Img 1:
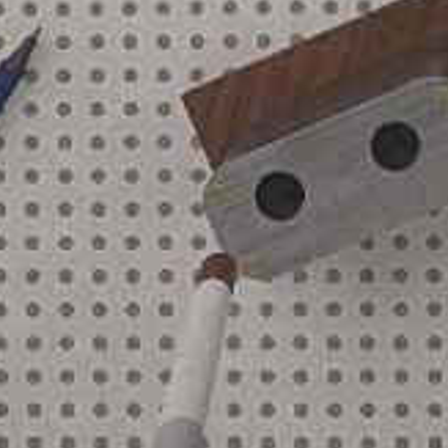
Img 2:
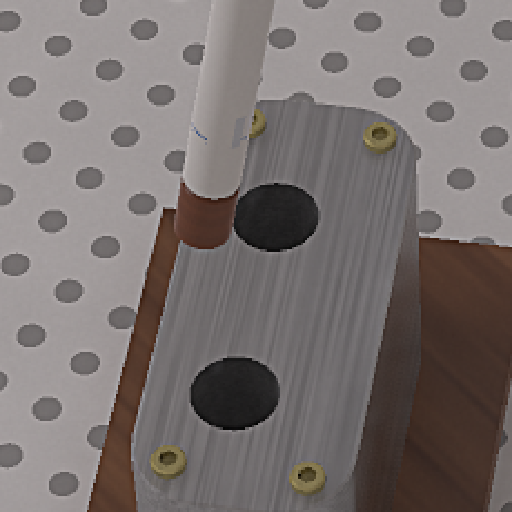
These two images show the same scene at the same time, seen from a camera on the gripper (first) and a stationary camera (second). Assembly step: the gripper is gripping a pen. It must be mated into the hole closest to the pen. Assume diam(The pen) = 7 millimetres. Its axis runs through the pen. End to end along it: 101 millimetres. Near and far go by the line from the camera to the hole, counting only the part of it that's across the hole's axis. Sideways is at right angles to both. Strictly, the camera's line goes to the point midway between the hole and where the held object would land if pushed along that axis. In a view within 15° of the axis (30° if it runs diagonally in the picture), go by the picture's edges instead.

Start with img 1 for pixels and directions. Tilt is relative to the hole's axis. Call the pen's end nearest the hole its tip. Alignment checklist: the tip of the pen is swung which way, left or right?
left
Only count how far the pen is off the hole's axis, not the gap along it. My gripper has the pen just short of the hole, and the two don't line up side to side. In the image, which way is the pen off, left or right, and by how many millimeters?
Left, 3.2 mm
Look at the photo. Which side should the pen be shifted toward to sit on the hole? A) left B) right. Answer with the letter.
B
